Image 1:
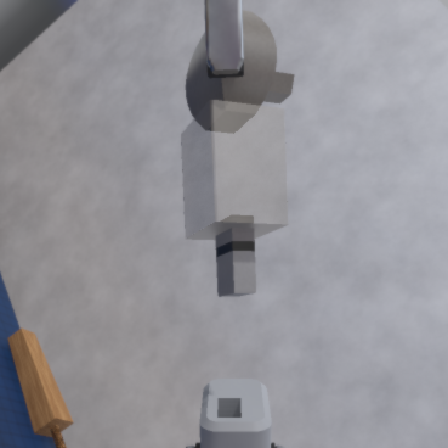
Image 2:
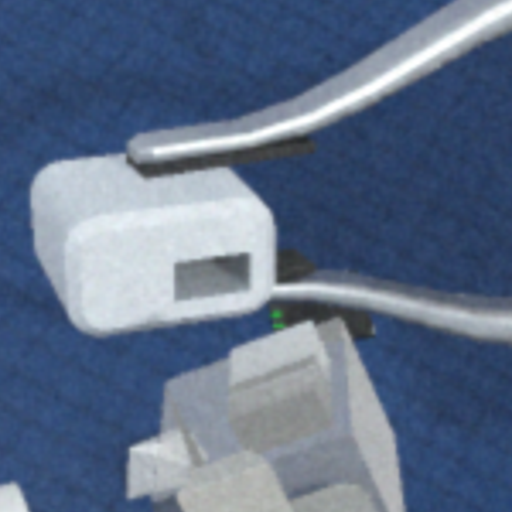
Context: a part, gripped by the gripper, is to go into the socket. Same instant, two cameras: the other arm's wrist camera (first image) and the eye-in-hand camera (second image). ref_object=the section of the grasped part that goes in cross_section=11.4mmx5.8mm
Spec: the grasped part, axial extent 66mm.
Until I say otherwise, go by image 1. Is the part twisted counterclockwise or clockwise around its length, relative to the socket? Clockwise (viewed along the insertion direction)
counterclockwise
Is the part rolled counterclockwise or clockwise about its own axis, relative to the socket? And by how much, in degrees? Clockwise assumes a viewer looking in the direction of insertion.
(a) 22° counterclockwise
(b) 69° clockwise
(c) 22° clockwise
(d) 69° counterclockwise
a
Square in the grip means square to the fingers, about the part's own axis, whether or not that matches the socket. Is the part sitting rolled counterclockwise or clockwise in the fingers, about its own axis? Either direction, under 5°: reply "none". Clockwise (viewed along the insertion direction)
counterclockwise
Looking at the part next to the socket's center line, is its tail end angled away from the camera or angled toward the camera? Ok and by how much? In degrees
away, 18°
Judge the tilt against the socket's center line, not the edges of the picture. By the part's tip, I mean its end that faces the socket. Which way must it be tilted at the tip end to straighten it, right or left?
left
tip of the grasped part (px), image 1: (236, 295)
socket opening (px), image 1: (229, 407)
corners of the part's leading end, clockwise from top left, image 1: (218, 296), (234, 293), (255, 293), (238, 296)
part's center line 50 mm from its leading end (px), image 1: (228, 89)
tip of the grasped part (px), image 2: (279, 351)
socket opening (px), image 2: (212, 276)
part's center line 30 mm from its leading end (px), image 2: (281, 474)
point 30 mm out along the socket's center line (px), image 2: (277, 360)
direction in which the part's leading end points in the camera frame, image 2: [-0.01, -0.47, 0.88]
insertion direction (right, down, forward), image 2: [-0.32, -0.41, 0.85]
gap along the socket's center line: 31 mm
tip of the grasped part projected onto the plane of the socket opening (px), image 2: (211, 265)
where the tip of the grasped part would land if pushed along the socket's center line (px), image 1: (236, 407)
